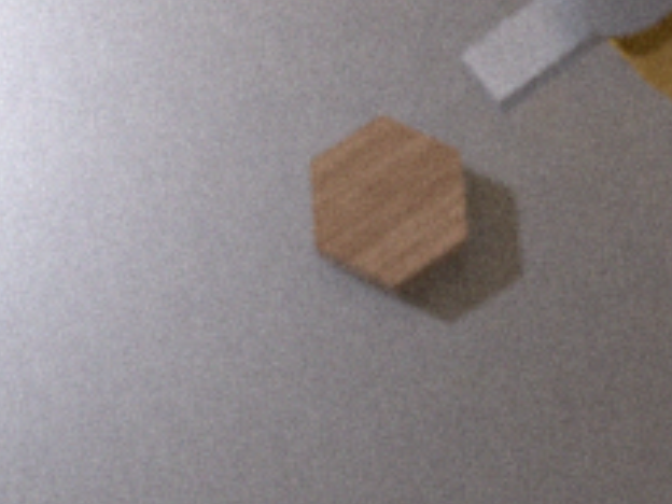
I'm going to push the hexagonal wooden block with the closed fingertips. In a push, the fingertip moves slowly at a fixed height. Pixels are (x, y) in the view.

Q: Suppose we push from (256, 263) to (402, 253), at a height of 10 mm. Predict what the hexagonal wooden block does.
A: It slides, and turns counterclockwise by about 40° (seen from above).
